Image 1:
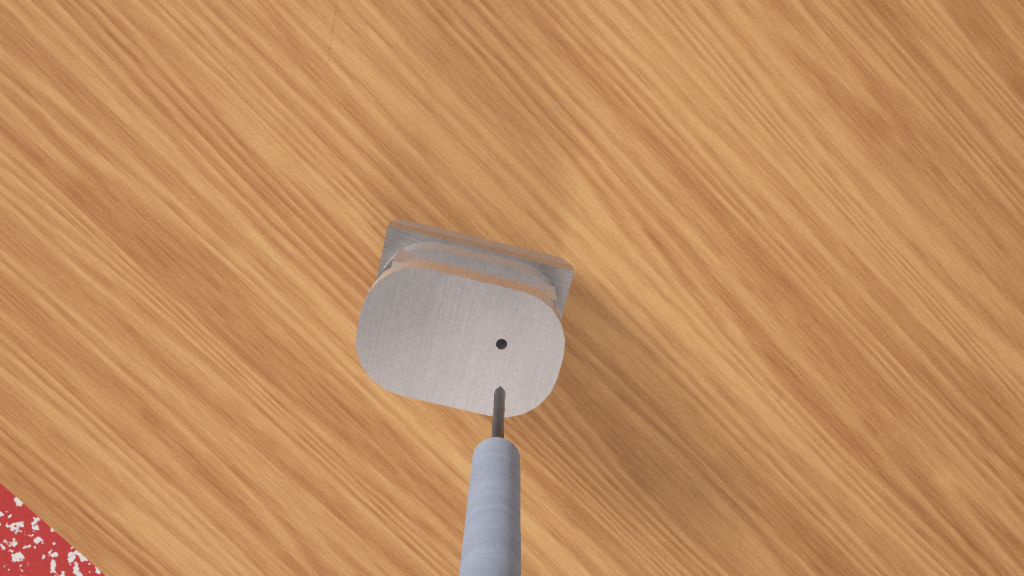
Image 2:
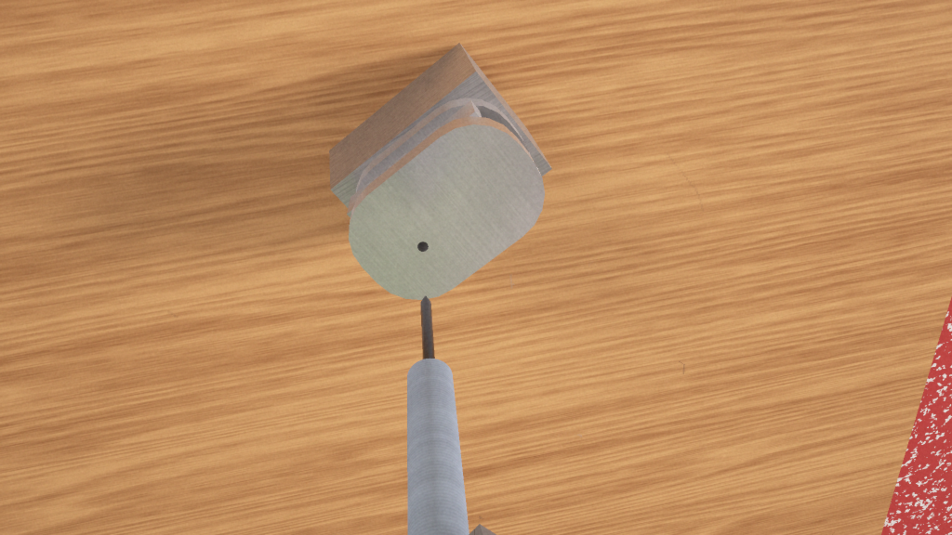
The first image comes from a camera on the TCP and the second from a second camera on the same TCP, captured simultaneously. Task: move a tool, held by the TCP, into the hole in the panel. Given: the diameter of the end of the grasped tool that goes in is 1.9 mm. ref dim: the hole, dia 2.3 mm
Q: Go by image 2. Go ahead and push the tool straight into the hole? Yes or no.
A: Yes. It's lined up and straight, so slide it straight in.
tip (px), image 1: (500, 386)
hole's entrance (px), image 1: (501, 344)
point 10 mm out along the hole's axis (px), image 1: (500, 361)
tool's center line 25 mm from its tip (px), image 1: (496, 451)
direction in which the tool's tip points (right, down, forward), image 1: [0.01, -0.26, 0.97]
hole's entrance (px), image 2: (422, 246)
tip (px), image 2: (425, 296)
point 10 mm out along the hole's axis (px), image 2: (423, 266)
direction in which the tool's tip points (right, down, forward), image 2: [-0.09, -0.41, 0.91]
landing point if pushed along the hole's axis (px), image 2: (423, 247)
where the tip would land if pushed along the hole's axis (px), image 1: (501, 343)
